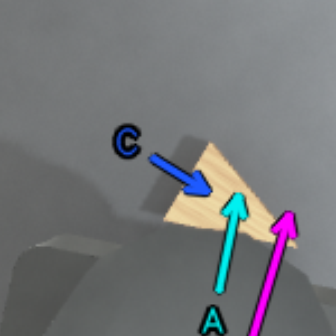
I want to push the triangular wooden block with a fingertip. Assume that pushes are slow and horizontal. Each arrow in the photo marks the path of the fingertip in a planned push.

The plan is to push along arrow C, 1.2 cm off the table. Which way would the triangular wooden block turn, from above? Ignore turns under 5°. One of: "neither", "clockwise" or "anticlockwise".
neither
